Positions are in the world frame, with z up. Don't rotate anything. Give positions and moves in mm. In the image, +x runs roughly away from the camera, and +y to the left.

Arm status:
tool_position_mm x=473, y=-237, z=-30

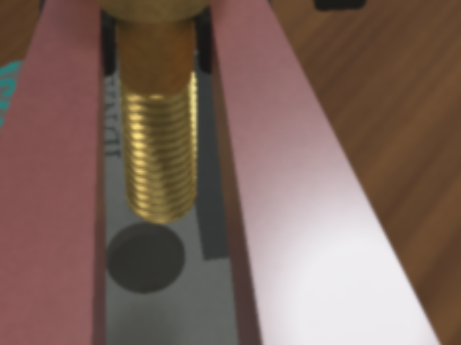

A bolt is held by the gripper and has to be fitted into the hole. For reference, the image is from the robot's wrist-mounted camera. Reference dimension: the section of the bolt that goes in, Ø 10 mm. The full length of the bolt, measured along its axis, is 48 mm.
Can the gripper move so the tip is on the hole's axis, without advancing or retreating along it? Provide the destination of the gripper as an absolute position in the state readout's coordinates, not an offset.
x=471, y=-234, z=-30
